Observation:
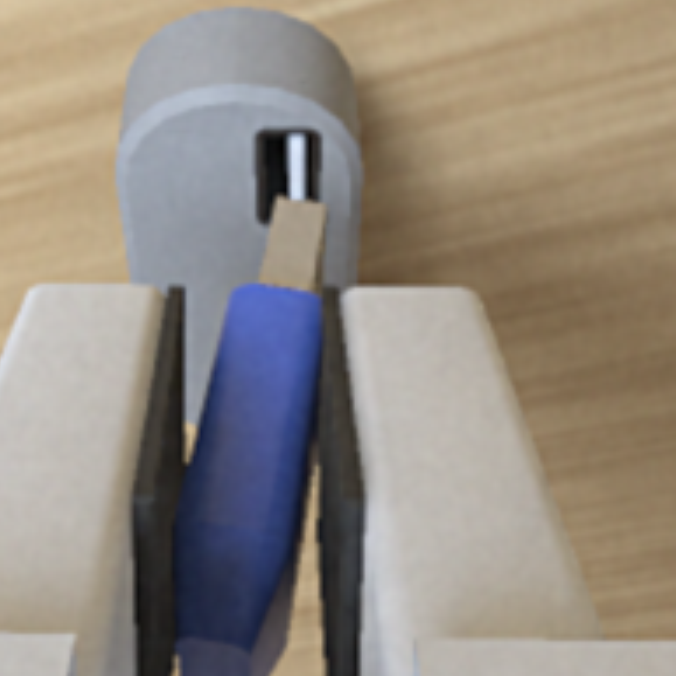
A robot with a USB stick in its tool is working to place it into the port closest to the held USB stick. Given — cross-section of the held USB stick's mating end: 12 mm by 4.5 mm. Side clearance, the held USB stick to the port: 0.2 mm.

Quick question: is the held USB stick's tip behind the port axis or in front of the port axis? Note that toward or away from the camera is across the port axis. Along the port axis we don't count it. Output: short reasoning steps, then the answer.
Tip at (300, 244), port at (288, 178)
Gap along the axis ≈ 13.1 mm
Pushed straight in, it lands at (298, 142)
Its miss has a component of 35.6 px toward the viewer
Scale that way ≈ 7.09 px/mm
Offset = 35.6 / 7.09 = 5.0 mm
=> in front
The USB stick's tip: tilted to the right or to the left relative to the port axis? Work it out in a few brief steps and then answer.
Tip at (300, 244)
30 mm back along its center line: (238, 555)
If it were straight, that would be at (308, 562)
The difference has a component of 69.4 px to the left
At about 13.88 px/mm, that's 69.4 / 13.88 = 5.0 mm
Its rear end leans asin(5.0 / 30) = 10° that way, so its tip points to the right
=> right
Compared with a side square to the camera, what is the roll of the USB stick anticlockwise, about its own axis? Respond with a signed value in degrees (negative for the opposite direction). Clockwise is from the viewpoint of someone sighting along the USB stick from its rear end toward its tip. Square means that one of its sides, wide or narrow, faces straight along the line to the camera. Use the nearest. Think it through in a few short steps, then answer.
Across its tip, its midline runs from (276, 241) to (325, 247)
Square to the camera, that would run from (276, 239) to (325, 249)
So it's rolled about 6° anticlockwise
=> 6
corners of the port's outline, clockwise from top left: (262, 134), (312, 134), (311, 219), (264, 220)
